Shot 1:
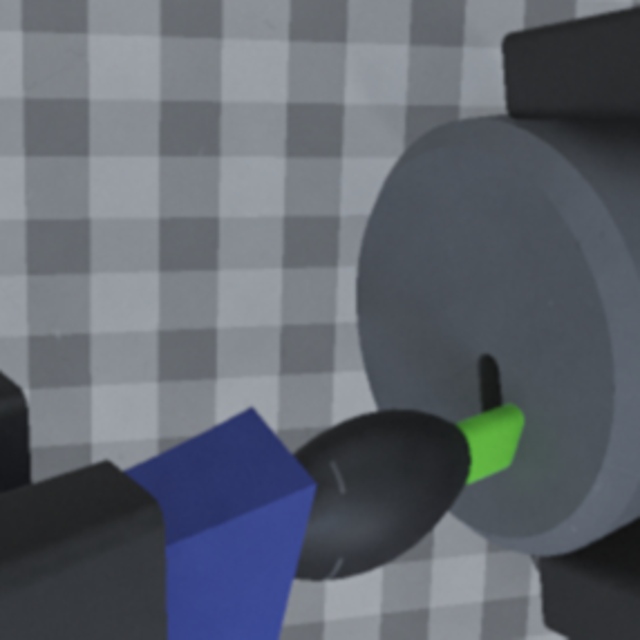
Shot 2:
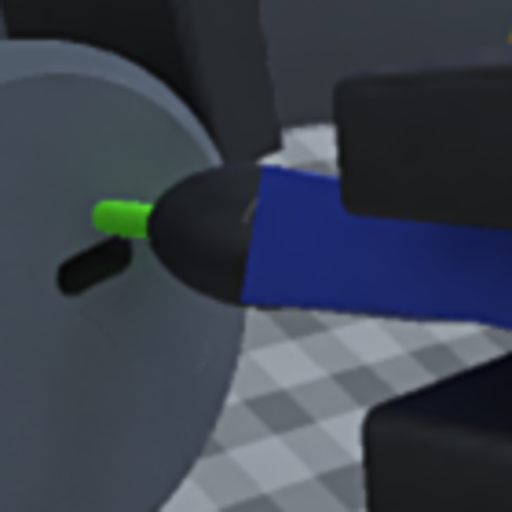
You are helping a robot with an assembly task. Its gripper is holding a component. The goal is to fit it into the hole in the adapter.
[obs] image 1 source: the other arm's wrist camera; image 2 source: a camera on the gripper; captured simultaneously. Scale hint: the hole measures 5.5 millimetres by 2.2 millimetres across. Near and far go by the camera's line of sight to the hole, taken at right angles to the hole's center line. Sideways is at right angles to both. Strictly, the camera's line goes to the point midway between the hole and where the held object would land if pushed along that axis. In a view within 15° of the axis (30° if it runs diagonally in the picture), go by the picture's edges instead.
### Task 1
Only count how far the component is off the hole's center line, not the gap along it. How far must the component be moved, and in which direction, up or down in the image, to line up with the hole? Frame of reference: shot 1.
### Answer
3 mm up

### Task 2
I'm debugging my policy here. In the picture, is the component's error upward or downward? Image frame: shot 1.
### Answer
Downward
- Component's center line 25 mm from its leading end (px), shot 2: (424, 256)
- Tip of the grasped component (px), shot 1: (509, 435)
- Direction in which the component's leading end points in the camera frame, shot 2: [-0.75, 0.02, 0.66]
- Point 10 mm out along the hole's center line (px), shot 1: (374, 433)

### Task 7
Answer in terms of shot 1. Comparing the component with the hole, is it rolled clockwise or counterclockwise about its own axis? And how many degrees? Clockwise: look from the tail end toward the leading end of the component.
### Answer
Clockwise, 29°
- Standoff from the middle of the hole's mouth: 0 mm
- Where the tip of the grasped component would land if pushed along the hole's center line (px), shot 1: (510, 434)
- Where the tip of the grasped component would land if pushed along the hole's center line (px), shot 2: (124, 219)
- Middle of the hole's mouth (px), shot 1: (490, 392)
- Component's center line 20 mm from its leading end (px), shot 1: (250, 538)
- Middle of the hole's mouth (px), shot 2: (95, 265)
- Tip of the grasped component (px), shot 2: (126, 219)
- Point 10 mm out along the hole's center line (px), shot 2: (203, 281)

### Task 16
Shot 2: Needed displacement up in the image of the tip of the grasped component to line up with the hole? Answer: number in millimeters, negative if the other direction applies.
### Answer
-3

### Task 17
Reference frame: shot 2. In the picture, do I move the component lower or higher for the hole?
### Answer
Move it lower in the picture.
